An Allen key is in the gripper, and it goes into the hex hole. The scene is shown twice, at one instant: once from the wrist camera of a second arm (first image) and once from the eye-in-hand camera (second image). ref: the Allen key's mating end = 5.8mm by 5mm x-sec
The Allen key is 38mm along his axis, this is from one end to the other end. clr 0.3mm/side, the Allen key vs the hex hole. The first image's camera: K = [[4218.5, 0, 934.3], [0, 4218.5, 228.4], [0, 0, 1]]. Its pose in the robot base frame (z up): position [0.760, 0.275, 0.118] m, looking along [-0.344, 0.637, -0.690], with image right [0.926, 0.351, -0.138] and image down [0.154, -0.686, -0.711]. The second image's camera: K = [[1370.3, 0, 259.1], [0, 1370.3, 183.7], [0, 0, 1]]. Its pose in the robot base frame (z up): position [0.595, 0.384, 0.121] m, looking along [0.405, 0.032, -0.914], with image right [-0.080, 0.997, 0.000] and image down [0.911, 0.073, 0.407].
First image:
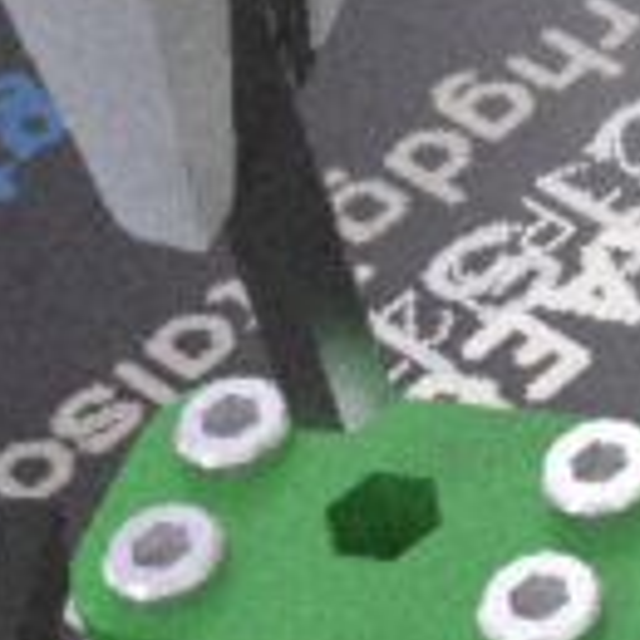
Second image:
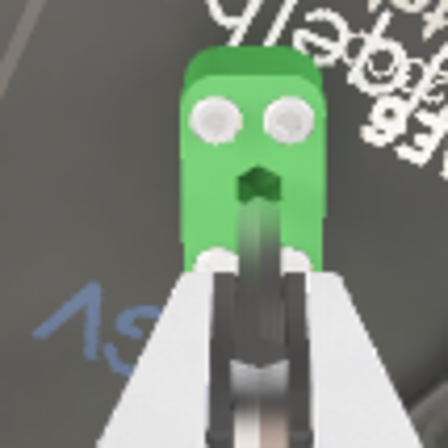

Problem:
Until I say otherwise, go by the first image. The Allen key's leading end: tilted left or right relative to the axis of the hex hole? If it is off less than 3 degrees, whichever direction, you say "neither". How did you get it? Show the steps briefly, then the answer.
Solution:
Leading end at (340, 399)
10 mm back along its center line: (291, 253)
If it were straight, that would be at (290, 254)
The difference has a component of 0.8 px right
At about 21.49 px/mm, that's 0.8 / 21.49 = 0.0 mm
Its tail end leans asin(0.0 / 10) = 0° that way
Answer: neither
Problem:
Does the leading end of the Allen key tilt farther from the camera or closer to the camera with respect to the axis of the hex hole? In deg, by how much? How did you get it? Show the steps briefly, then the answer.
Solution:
If it were straight, the Allen key would be seen about 46° from end-on
It's seen about 46° from end-on
Its tail end leans 46 - 46 = 0°
Answer: 0 degrees
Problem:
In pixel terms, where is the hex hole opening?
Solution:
(383, 516)
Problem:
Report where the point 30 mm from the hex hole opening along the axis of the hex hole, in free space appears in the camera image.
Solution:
(232, 74)
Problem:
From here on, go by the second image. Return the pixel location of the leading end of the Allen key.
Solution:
(259, 217)
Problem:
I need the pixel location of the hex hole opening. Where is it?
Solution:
(259, 188)
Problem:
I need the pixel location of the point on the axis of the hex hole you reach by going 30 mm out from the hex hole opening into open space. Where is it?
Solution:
(259, 306)
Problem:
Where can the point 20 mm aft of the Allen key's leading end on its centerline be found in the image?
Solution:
(259, 299)
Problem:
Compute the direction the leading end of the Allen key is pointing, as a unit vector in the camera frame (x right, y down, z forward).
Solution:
[0.00, -0.41, 0.91]
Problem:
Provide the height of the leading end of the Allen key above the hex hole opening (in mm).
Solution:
8.5
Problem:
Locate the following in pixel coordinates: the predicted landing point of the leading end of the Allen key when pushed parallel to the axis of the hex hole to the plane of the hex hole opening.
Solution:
(259, 187)
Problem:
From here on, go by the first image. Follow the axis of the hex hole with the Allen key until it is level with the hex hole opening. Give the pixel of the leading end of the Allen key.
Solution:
(380, 515)
